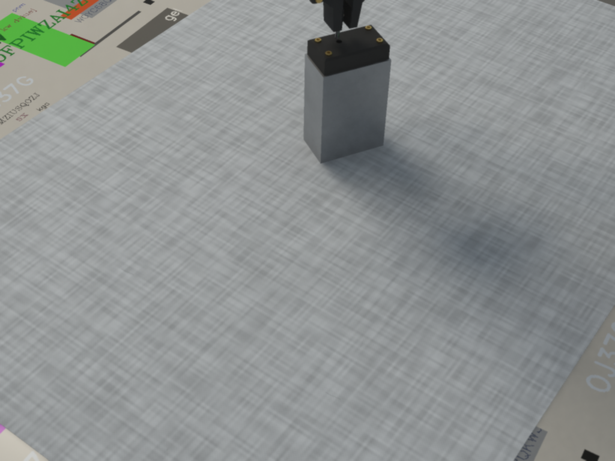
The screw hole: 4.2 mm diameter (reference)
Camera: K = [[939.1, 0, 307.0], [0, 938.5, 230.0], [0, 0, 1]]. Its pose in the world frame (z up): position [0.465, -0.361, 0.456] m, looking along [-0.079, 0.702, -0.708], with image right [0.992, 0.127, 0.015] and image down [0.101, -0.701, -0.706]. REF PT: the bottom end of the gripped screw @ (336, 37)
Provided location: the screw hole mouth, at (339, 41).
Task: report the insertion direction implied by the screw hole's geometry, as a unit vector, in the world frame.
[0.00, 0.00, -1.00]
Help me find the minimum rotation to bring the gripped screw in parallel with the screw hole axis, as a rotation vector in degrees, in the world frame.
[-1, -5, 0]
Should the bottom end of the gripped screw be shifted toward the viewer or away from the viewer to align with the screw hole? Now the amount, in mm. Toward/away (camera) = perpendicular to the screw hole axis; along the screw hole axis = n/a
Toward, 3 mm
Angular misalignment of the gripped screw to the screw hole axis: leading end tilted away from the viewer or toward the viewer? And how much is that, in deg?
Unclear from this view: somewhere between 19 degrees toward and 43 degrees away. A closer look or another angle would help.
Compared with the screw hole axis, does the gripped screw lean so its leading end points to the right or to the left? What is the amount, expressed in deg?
Hard to tell from this view: probably between 20 degrees left and 15 degrees right. I'd look again from closer, or from another side.
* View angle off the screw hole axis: 56 degrees
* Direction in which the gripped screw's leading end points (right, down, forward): [-0.10, 0.68, 0.73]
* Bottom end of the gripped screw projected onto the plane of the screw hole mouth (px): (336, 38)
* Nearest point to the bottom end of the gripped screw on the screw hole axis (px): (339, 39)
